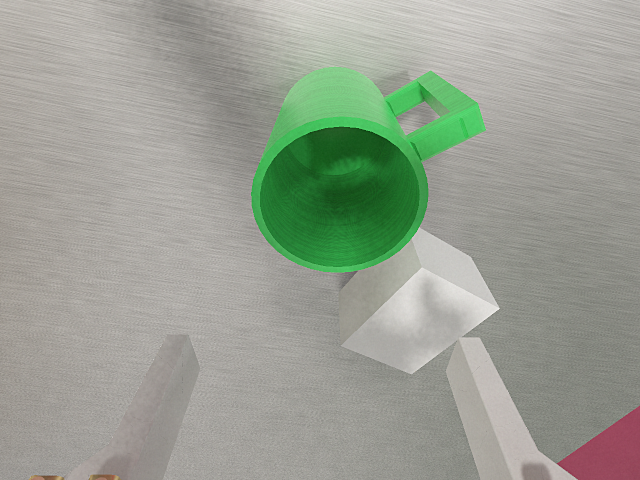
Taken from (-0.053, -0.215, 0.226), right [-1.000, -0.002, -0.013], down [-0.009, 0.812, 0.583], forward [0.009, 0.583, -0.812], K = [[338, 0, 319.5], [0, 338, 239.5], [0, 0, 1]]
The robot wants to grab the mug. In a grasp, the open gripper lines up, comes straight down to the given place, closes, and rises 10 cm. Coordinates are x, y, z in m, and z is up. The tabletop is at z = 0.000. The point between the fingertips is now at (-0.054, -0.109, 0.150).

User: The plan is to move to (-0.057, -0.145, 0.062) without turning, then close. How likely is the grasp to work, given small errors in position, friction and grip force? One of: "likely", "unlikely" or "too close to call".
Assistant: likely

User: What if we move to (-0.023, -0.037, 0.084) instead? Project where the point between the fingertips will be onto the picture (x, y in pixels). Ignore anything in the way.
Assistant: (275, 335)

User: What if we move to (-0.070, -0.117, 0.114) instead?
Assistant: (361, 274)
